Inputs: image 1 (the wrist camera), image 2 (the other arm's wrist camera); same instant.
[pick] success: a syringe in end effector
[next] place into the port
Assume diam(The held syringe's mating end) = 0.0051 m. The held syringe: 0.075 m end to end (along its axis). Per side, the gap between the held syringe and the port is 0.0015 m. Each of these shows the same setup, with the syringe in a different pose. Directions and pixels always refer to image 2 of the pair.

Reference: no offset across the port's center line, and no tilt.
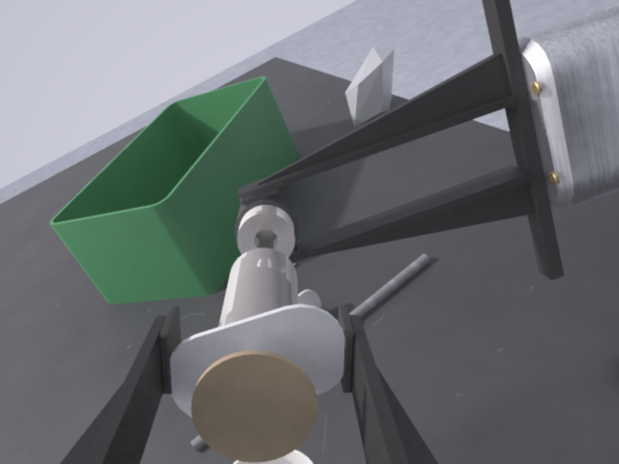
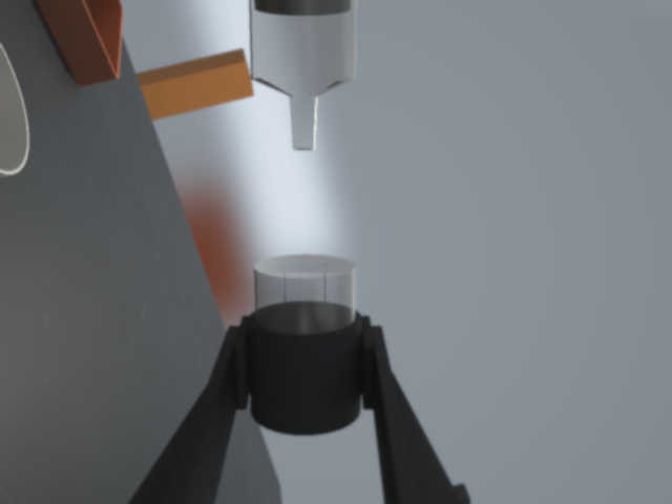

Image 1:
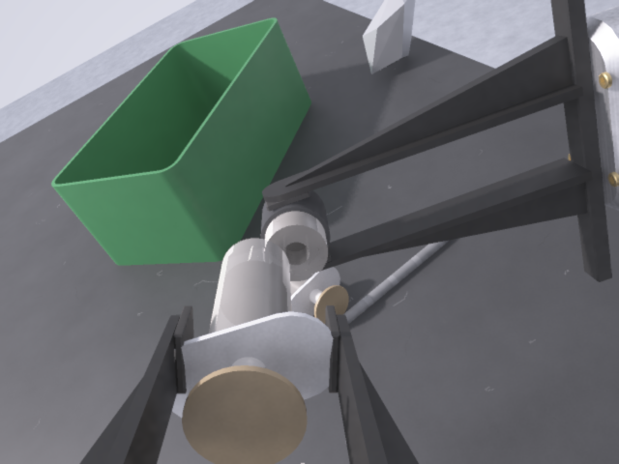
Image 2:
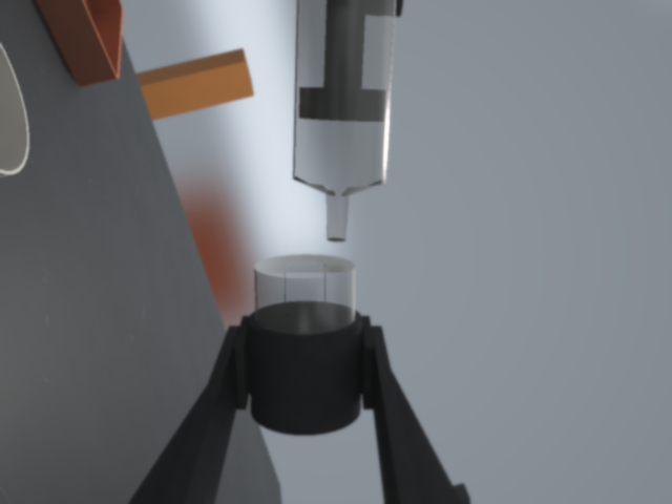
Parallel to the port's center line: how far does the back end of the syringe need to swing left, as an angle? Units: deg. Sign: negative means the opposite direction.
2
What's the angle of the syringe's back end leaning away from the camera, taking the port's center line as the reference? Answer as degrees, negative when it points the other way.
-1
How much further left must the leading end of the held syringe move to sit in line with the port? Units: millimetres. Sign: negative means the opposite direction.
6
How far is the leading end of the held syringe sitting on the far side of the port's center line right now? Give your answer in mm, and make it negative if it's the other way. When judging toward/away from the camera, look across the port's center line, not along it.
10
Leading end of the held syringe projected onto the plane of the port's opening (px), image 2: [336, 253]
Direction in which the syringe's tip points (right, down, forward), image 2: [-0.04, 0.97, 0.24]

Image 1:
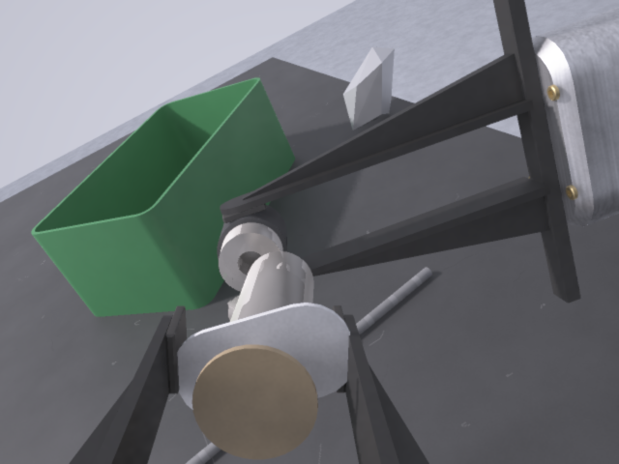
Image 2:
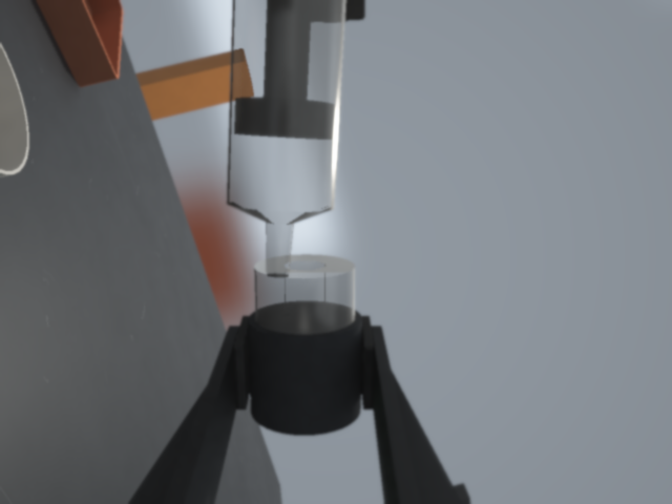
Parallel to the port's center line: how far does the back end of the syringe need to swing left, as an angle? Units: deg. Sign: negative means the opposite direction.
3
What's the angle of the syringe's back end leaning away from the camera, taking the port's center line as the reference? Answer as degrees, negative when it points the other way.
3
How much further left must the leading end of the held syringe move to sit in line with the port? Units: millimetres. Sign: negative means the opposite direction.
-5
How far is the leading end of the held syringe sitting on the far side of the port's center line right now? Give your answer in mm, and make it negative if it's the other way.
-9
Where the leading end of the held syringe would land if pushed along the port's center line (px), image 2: [277, 277]
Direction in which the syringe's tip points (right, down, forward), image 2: [-0.05, 0.98, 0.16]

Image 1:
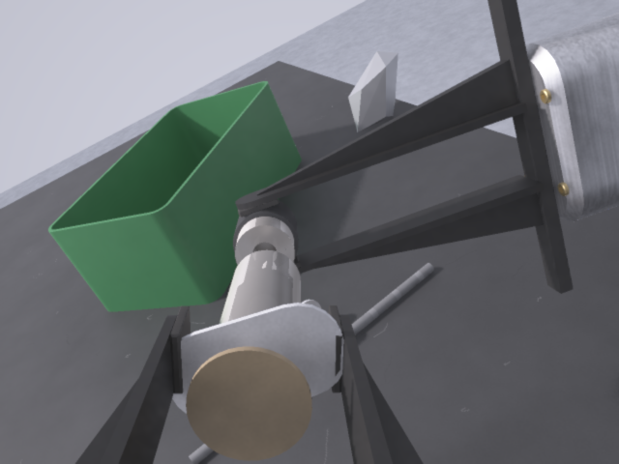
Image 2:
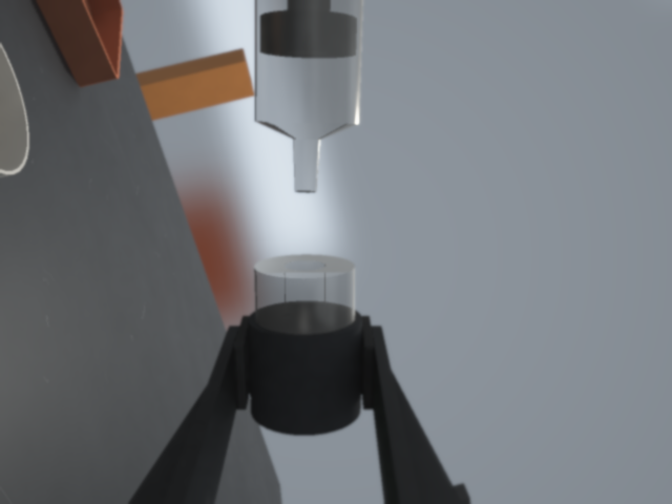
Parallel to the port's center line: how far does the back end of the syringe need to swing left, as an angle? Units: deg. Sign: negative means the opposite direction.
1
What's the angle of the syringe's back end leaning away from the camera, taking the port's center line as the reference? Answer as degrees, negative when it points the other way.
1
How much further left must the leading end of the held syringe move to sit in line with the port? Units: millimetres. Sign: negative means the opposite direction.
0
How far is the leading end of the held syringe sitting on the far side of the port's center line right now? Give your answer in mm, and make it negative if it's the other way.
-2
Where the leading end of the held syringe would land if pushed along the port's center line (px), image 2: [306, 267]
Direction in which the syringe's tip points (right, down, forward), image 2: [-0.02, 0.98, 0.21]

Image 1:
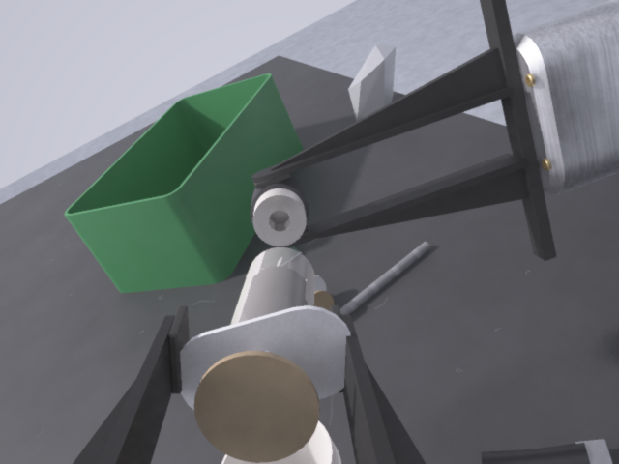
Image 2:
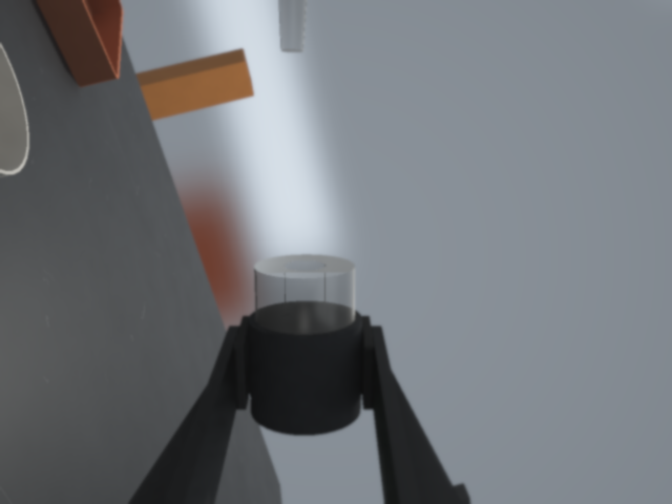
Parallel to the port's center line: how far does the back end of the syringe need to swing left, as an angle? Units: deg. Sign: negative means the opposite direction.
1
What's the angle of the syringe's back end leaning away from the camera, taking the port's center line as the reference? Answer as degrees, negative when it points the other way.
4
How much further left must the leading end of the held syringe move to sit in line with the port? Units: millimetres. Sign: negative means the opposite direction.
-2
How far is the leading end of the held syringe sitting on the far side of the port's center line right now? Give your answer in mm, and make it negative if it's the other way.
-1
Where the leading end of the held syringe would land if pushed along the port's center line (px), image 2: [294, 266]
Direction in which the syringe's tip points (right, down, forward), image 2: [-0.02, 0.99, 0.15]
